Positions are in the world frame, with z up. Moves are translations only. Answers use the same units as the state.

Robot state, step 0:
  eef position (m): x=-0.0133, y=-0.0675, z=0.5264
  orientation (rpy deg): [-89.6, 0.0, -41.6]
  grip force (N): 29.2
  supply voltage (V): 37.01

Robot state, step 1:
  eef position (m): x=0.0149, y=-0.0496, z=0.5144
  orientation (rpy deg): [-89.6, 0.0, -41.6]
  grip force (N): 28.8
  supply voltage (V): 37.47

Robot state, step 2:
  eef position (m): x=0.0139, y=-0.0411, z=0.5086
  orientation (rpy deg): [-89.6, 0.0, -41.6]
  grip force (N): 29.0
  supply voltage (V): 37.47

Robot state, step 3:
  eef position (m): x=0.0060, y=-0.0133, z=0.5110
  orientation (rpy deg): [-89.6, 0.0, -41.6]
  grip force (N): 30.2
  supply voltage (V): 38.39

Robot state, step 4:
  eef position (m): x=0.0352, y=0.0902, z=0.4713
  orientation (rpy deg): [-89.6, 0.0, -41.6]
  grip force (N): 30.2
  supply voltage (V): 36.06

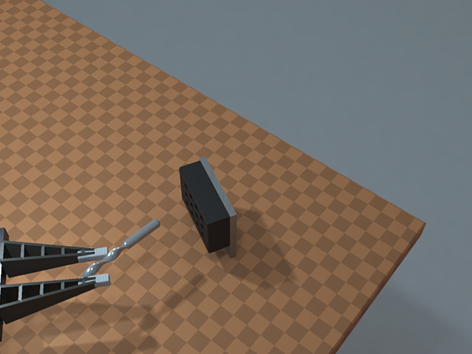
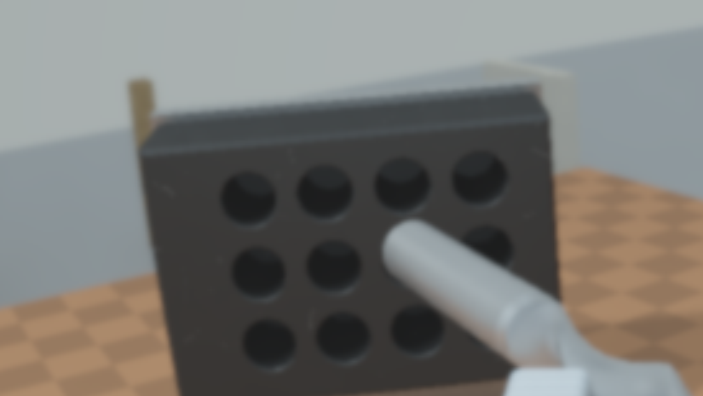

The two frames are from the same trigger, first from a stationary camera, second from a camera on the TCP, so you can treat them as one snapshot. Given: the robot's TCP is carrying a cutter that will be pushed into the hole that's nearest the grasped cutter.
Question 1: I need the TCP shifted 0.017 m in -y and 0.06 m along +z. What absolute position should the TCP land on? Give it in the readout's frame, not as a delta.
x=0.0352, y=0.0732, z=0.5313
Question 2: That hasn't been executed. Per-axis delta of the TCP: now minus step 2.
x=0.0213, y=0.1313, z=-0.0373
